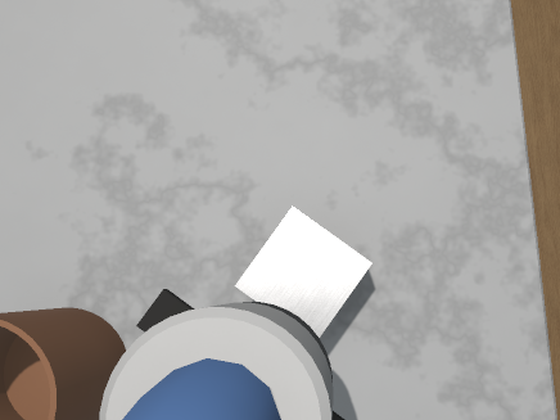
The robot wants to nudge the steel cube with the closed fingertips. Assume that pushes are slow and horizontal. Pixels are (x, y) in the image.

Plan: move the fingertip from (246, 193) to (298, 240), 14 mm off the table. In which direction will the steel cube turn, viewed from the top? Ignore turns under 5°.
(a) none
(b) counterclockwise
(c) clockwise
c
